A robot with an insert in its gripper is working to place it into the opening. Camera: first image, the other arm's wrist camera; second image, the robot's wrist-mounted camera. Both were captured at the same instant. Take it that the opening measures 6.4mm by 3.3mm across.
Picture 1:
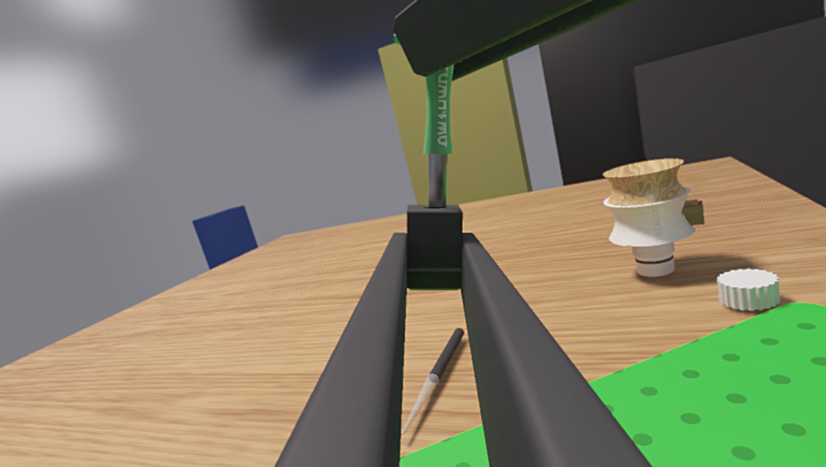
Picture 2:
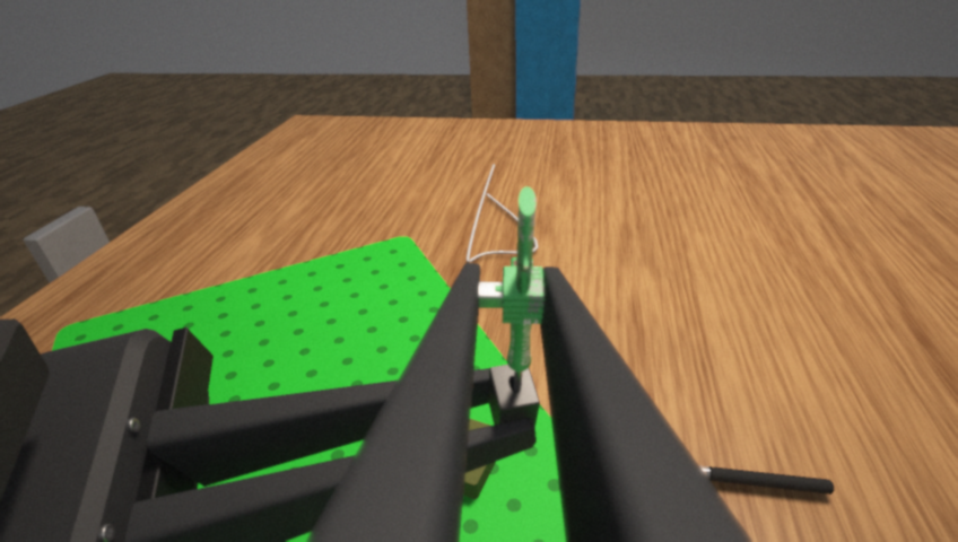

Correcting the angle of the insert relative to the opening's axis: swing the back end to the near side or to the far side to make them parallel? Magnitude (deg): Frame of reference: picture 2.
1° to the far side

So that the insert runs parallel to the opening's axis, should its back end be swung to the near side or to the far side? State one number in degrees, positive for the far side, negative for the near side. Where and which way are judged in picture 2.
1

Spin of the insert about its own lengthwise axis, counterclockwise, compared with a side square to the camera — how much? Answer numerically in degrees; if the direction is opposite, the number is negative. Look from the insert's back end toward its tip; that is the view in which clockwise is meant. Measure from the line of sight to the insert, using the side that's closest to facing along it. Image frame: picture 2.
3

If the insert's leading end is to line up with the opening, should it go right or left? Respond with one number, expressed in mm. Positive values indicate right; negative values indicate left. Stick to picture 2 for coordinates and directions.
-1

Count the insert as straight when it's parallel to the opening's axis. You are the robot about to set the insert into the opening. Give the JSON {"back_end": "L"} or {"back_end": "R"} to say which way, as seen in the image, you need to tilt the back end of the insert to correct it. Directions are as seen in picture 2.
{"back_end": "R"}

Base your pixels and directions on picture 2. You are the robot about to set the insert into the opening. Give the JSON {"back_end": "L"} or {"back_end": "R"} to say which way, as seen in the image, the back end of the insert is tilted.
{"back_end": "L"}

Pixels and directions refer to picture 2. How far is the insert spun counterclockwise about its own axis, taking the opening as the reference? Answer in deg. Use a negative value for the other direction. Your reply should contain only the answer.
-14

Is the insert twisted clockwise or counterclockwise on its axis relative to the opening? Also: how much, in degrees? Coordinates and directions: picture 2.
14° clockwise
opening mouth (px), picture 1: (433, 207)
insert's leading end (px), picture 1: (437, 206)
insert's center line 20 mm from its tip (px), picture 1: (438, 138)
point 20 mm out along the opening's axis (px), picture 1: (434, 139)
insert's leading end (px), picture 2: (517, 386)
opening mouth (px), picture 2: (514, 384)
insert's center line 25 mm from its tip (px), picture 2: (519, 342)
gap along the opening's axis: 0 mm
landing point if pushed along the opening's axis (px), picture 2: (517, 386)
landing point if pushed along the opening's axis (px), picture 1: (437, 207)
